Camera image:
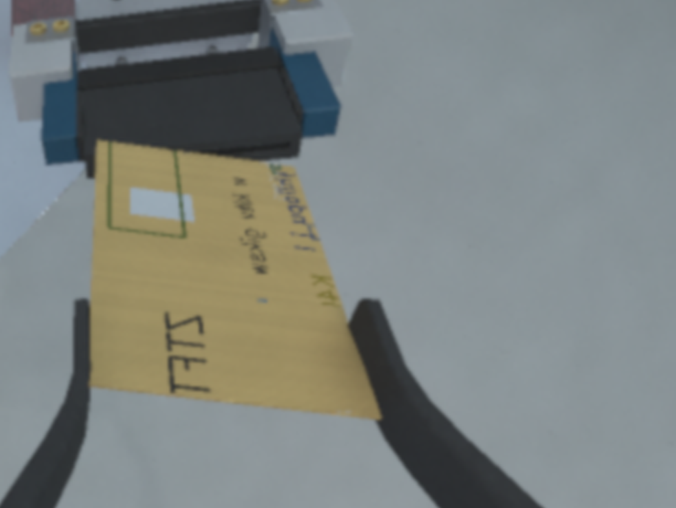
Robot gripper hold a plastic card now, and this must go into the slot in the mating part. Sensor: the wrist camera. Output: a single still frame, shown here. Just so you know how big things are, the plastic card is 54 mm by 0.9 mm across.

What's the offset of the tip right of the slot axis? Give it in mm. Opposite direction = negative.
1
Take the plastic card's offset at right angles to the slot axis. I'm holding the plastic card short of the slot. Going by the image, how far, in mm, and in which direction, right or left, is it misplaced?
1 mm, right
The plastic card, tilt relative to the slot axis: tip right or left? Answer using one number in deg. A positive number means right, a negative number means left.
1
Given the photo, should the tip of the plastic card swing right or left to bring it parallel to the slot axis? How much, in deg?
Left, 1°
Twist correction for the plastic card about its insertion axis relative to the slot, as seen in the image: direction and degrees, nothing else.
counterclockwise 14°
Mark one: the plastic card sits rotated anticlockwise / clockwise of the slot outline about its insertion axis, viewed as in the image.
clockwise
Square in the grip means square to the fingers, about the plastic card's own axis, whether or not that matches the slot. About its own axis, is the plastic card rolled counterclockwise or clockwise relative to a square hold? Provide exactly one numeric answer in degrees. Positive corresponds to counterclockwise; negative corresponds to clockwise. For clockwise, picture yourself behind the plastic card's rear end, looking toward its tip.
-7
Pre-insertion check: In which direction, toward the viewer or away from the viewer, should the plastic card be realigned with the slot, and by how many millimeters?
Away from the viewer, 8 mm
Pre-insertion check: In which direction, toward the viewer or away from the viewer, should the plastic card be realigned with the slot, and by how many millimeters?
Away from the viewer, 8 mm
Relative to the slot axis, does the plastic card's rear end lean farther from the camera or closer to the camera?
Closer
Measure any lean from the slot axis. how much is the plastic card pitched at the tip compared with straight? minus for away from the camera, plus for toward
-5°
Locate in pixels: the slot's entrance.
(191,156)
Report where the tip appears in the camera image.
(196,154)
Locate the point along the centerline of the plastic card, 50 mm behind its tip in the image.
(215,274)
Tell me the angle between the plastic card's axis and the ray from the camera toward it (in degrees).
31°
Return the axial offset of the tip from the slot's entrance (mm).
10 mm
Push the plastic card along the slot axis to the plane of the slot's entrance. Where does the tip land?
(191,132)
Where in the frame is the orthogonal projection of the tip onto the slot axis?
(195,178)
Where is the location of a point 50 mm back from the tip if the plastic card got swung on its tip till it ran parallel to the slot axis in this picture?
(223,287)
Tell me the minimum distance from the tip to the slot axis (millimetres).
8 mm
